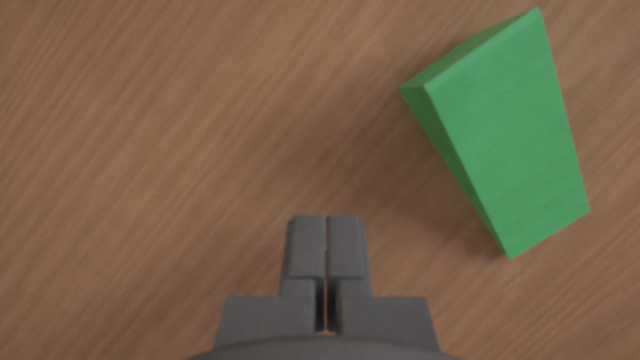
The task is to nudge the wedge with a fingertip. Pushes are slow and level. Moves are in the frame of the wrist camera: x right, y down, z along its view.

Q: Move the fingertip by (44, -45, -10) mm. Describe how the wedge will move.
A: It slides, and turns clockwise by about 35° (seen from above).
